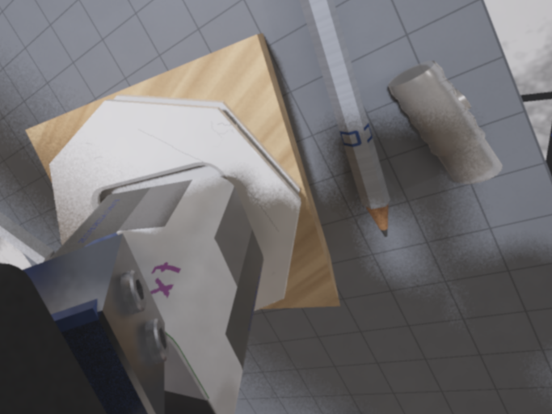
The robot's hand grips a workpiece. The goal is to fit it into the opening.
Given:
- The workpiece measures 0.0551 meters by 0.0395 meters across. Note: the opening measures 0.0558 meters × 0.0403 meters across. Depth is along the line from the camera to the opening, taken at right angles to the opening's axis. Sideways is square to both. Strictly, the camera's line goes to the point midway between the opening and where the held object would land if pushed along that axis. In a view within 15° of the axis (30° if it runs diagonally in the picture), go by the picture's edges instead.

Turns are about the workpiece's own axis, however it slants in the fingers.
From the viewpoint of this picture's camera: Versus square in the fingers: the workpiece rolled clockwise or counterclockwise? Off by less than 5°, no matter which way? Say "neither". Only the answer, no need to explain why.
neither
